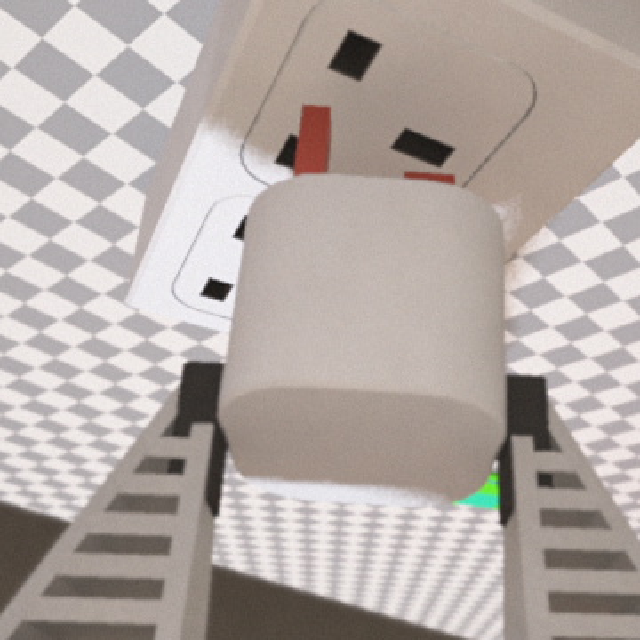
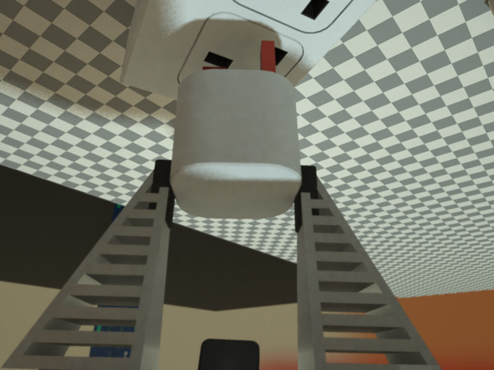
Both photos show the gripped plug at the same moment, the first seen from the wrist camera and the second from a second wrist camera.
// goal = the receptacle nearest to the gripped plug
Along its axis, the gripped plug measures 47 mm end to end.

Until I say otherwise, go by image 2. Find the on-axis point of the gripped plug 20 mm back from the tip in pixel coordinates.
(236, 118)
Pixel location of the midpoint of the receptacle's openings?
(237, 67)
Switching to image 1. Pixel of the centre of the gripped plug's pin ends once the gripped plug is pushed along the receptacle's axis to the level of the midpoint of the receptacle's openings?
(381, 150)
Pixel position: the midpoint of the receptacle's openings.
(380, 131)
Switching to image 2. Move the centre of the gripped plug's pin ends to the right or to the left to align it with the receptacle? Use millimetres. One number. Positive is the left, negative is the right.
0
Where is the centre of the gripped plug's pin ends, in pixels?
(236, 70)
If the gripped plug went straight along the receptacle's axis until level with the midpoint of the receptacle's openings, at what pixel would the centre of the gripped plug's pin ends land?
(236, 59)
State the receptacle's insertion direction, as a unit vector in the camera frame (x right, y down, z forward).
[0.01, -0.90, 0.43]
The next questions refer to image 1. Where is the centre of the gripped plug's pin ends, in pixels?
(380, 176)
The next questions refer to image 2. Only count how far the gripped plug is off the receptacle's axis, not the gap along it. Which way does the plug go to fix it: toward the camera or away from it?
Away from the camera, 4 mm.
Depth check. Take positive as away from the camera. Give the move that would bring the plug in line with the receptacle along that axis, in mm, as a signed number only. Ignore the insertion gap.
+4
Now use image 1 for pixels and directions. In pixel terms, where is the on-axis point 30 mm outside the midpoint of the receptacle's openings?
(371, 294)
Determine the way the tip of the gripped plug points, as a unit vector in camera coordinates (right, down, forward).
[0.05, -0.90, 0.43]
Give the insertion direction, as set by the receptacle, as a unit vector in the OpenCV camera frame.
[0.04, -0.90, 0.43]
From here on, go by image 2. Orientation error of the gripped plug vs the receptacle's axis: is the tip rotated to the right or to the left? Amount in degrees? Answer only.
0.8 deg left
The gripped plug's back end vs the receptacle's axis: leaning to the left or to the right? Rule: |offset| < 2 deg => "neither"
neither
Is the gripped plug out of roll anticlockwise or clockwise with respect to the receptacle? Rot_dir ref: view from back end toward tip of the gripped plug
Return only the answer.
Anticlockwise
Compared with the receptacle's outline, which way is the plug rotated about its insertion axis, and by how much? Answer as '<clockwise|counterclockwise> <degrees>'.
counterclockwise 24.5
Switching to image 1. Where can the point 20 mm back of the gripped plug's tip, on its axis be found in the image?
(373, 282)
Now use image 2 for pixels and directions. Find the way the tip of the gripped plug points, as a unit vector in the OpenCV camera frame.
[-0.01, -0.90, 0.43]
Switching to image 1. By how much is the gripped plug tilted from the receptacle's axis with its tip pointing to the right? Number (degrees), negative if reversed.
0.8
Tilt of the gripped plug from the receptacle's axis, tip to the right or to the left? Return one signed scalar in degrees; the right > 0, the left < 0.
0.8
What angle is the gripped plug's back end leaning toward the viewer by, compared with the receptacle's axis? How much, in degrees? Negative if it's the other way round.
0.0
